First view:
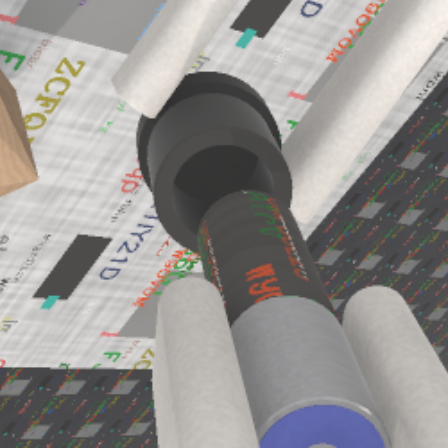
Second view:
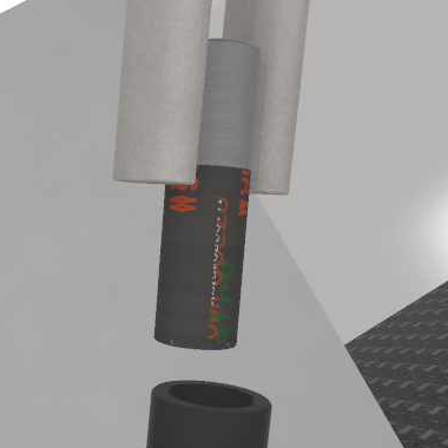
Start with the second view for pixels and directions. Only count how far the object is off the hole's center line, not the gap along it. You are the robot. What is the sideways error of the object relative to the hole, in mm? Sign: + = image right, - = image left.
-3.7 mm
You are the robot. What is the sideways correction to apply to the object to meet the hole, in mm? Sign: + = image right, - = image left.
+3.7 mm
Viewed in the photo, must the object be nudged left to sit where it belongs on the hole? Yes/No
No
